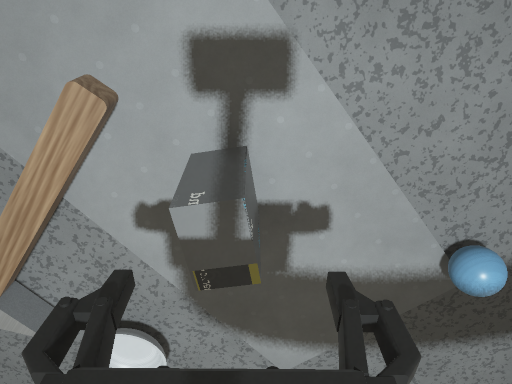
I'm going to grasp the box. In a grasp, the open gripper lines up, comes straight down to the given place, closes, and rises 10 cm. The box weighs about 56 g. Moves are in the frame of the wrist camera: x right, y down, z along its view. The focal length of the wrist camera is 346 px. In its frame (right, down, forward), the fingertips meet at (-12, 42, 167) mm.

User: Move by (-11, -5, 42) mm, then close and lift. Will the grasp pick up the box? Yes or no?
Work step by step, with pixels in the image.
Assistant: Open fingertips: (140, 251) and (294, 253)
Their height above the table: 81 mm
Way in: clear.
Between the pads: nothing. They close 3 mm short of it.
Answer: No

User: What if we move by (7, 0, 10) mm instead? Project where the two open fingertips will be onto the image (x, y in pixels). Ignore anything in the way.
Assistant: (154, 273) and (336, 274)

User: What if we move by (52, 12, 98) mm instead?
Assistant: (246, 262) and (367, 263)

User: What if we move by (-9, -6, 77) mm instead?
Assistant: (159, 242) and (291, 243)

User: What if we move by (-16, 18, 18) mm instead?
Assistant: (115, 303) and (290, 305)

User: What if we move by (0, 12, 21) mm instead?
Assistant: (147, 290) and (318, 292)

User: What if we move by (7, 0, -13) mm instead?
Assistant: (140, 284) and (349, 286)

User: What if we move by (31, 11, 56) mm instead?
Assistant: (213, 273) and (357, 275)
